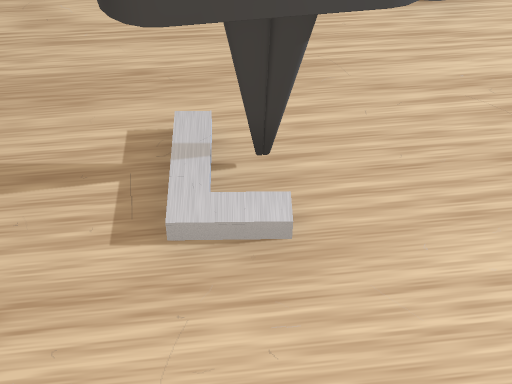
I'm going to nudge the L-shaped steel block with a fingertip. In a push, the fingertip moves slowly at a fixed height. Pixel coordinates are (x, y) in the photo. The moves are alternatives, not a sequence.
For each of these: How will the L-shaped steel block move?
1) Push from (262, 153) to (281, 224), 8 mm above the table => It slides, and turns clockwise by about 20° (seen from above).
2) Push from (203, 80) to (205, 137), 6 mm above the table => It slides along with almost no turn.
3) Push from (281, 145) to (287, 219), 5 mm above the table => It slides, and turns clockwise by about 15° (seen from above).
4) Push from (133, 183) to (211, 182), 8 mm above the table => It slides along with almost no turn.
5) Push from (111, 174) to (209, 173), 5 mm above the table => It slides, and turns clockwise by about 20° (seen from above).
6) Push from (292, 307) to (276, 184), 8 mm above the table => It slides, and turns counterclockwise by about 30° (seen from above).
